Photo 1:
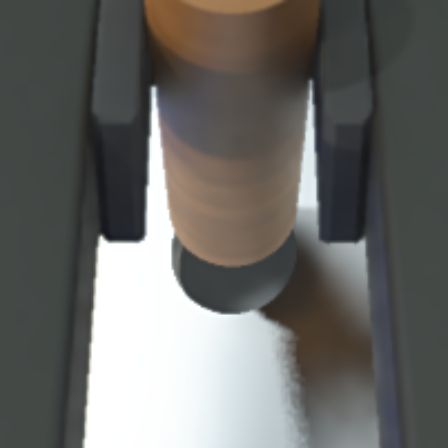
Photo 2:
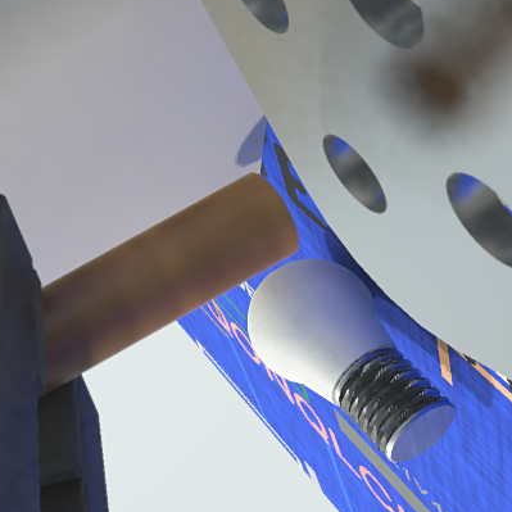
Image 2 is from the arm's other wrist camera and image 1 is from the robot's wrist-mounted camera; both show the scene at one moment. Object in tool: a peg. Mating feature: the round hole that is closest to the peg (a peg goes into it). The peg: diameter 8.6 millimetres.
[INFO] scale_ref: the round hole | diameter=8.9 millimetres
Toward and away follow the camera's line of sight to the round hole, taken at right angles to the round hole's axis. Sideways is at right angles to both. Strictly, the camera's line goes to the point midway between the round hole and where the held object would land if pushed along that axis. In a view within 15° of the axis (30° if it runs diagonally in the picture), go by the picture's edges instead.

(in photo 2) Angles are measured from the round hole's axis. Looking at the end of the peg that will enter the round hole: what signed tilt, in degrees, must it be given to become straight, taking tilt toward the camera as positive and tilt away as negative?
6°
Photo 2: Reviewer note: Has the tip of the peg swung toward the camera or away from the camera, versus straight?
The tip has swung 6° away from the camera.
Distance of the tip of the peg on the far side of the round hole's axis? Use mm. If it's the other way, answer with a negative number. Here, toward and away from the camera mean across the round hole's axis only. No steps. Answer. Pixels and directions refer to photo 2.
-0.2
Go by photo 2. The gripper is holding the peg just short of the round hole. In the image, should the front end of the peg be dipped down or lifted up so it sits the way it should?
up
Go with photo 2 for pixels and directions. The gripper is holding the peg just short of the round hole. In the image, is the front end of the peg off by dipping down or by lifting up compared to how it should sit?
down
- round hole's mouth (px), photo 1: [233, 250]
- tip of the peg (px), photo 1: [232, 202]
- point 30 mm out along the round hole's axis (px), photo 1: [151, 100]
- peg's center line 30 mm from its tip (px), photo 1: [232, 23]
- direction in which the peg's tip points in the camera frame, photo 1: [-0.01, 0.44, 0.90]
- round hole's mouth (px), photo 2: [353, 174]
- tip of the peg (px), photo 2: [271, 213]
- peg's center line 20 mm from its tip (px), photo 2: [84, 318]
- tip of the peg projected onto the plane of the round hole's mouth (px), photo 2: [345, 161]
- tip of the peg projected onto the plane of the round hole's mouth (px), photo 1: [250, 238]
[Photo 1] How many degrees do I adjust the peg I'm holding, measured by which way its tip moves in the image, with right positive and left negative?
8°
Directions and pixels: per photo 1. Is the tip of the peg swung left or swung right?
It's swung left.
